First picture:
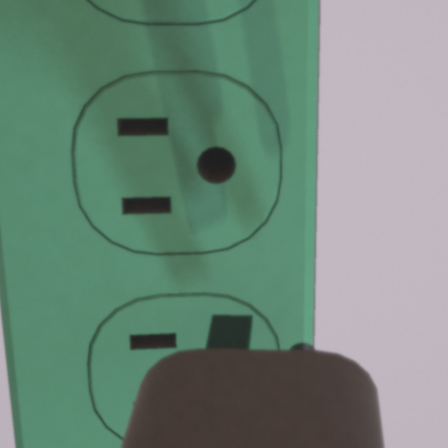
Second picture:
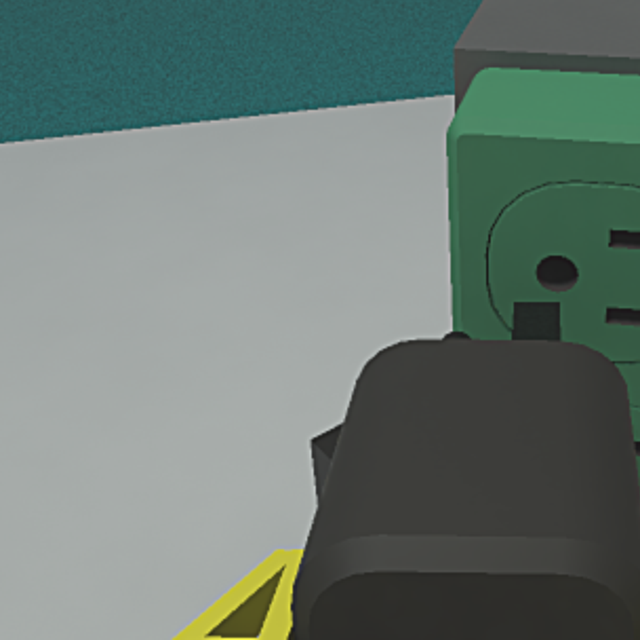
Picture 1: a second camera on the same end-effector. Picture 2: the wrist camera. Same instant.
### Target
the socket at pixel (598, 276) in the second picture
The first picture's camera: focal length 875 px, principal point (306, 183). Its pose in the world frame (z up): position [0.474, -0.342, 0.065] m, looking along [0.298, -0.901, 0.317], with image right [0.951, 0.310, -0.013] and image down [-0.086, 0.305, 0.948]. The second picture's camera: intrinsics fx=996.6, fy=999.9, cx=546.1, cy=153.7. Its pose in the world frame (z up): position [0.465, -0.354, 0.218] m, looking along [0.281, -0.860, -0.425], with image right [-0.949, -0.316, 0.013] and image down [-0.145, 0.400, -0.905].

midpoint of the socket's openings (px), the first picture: (185, 373)
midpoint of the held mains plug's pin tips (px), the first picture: (265, 353)
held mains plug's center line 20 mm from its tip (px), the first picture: (258, 433)
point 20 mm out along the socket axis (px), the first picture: (182, 444)
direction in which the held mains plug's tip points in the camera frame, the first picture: [0.00, -0.37, 0.93]
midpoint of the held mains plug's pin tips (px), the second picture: (499, 344)
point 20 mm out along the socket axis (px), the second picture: (586, 363)
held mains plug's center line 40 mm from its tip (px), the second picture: (481, 559)
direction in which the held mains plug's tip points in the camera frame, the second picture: [0.00, -0.37, 0.93]
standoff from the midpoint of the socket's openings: 7.5 mm
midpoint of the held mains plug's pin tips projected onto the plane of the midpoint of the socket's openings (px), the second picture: (507, 314)
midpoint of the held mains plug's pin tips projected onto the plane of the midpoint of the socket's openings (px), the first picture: (262, 330)

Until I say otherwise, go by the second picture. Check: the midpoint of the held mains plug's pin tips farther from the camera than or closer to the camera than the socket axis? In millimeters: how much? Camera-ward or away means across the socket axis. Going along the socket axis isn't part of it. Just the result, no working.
farther, 9.4 mm

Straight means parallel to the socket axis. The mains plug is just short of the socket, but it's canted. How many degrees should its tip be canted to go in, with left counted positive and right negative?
-6°

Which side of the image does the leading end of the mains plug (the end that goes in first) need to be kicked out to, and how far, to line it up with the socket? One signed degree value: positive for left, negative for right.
-6°
